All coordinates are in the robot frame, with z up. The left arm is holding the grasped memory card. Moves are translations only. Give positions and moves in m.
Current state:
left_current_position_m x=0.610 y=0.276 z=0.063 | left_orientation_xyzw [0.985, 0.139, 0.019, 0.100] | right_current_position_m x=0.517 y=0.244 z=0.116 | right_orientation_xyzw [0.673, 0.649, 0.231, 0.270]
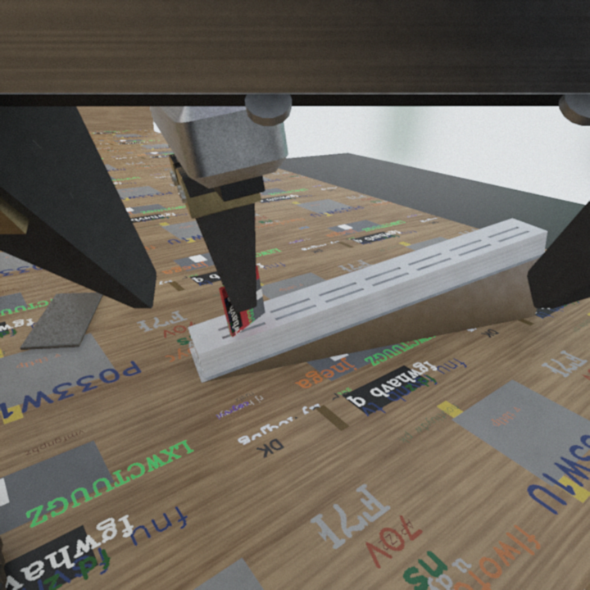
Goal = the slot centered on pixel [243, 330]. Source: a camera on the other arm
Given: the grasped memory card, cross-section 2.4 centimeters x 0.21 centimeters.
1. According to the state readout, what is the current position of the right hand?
x=0.517 y=0.244 z=0.116
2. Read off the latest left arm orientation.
[0.985, 0.139, 0.019, 0.100]
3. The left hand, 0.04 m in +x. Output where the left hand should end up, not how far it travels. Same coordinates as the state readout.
x=0.650 y=0.276 z=0.063
